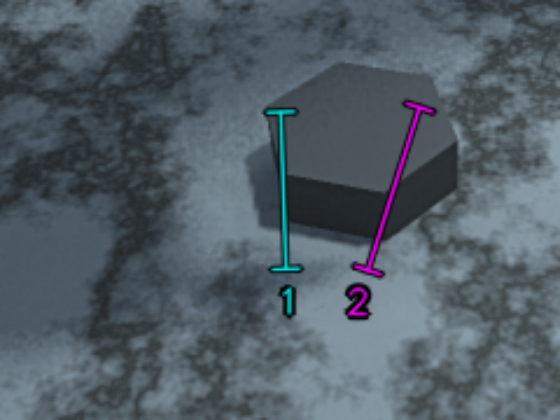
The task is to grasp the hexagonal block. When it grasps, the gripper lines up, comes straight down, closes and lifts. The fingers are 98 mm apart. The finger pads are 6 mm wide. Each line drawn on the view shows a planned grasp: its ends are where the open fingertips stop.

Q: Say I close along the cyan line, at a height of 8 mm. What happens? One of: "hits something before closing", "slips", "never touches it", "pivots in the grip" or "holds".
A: slips
